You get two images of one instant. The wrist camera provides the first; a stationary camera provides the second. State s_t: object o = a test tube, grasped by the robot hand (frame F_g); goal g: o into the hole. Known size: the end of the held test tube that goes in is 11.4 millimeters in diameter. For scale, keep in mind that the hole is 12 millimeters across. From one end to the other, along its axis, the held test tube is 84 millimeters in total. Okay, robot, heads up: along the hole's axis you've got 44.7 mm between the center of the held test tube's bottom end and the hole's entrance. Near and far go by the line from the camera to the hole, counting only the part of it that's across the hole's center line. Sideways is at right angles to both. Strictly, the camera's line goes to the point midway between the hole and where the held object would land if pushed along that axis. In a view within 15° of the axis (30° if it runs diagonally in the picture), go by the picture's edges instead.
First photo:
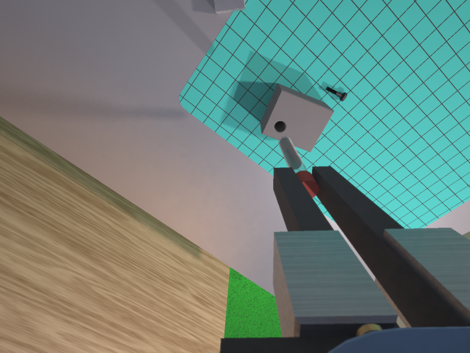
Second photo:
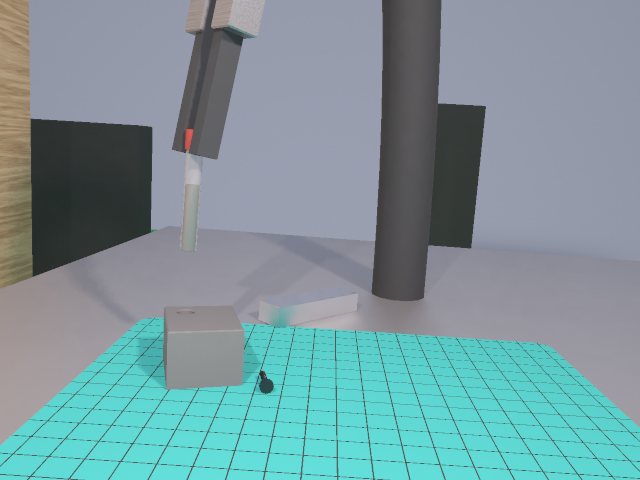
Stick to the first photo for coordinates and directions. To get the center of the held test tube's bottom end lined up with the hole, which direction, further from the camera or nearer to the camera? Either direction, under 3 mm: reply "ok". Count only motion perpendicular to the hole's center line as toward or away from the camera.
ok
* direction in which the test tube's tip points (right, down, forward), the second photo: [-0.11, 0.98, 0.18]
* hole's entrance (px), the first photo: (279, 126)
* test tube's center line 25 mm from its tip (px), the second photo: (190, 215)
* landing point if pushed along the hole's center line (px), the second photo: (186, 311)

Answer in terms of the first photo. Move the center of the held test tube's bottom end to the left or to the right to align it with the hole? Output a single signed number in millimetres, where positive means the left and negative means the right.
-0.3
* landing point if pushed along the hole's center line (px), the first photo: (279, 126)
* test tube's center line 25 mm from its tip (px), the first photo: (289, 152)
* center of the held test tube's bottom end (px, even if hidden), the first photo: (284, 141)
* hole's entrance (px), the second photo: (185, 311)
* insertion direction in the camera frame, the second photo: [-0.06, 0.99, 0.16]
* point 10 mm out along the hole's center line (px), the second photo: (186, 298)
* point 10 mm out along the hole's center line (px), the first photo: (280, 129)
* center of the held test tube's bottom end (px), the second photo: (188, 250)

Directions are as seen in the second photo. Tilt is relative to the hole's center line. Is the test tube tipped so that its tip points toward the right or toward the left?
Its tip points toward the left.
